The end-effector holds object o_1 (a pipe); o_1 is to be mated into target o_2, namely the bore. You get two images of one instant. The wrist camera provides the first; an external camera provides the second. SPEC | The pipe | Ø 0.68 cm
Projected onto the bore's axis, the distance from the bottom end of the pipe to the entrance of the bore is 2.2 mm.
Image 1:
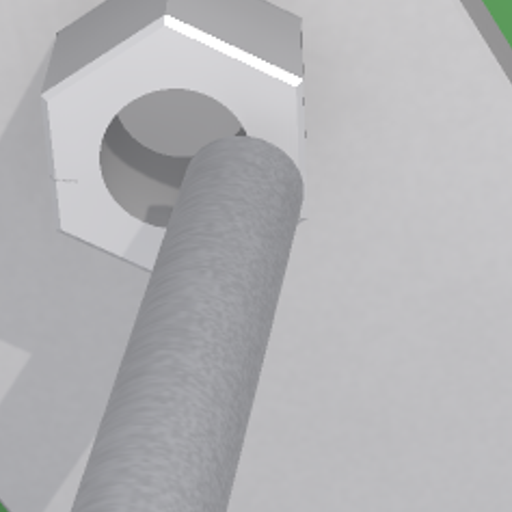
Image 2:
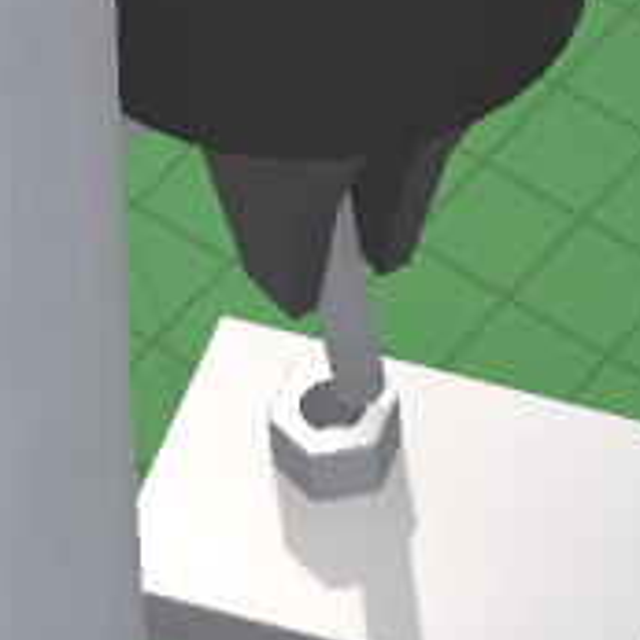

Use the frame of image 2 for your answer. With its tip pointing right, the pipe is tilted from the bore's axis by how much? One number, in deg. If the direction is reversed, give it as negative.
3
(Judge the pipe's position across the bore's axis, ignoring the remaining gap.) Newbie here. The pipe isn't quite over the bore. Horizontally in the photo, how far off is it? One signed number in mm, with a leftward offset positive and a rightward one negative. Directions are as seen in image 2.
-3.7 mm
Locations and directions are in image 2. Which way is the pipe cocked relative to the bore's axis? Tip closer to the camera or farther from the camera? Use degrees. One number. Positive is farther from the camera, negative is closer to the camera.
11
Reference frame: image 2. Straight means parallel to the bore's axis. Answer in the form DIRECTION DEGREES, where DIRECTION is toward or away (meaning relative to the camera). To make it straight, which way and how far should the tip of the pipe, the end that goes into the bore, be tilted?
toward 11
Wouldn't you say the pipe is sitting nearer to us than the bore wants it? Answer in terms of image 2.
No
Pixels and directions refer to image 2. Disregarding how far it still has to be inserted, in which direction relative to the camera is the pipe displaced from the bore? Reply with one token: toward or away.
away
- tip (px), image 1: (243, 187)
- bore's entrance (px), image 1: (175, 160)
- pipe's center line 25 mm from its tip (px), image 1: (158, 479)
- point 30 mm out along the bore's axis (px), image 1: (145, 443)
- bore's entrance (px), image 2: (332, 405)
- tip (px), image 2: (359, 383)
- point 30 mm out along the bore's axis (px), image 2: (318, 263)
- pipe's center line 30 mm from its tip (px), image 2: (338, 280)
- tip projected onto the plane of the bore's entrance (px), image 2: (360, 393)
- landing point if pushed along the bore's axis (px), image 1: (244, 171)
